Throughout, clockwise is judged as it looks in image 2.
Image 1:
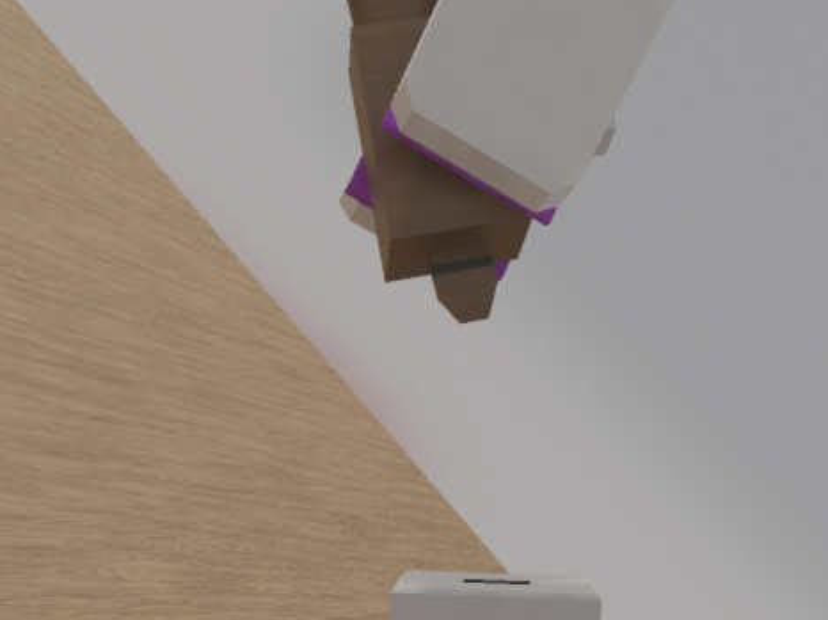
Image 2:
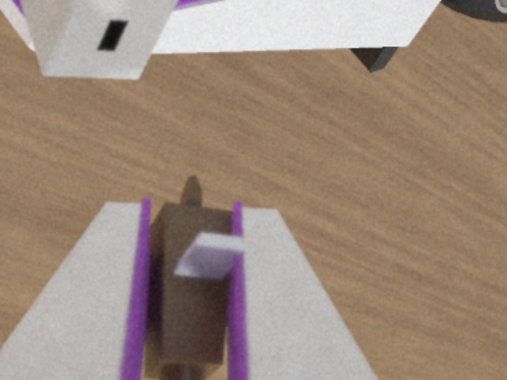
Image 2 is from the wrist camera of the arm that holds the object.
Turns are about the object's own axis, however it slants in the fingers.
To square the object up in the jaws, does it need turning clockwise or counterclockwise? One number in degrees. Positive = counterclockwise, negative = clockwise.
14

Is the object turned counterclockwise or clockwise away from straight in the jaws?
Clockwise
